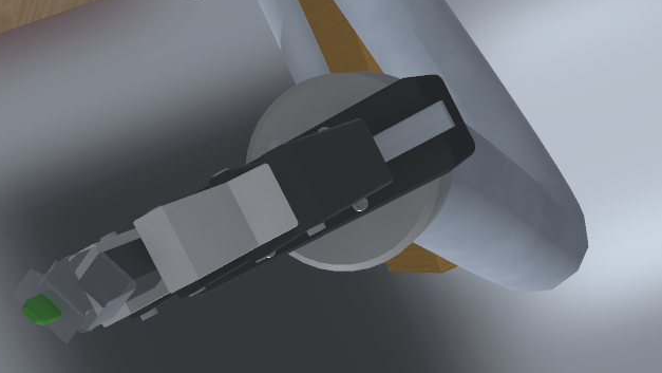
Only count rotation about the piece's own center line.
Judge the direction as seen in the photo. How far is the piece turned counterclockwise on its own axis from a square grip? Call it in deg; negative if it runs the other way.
23
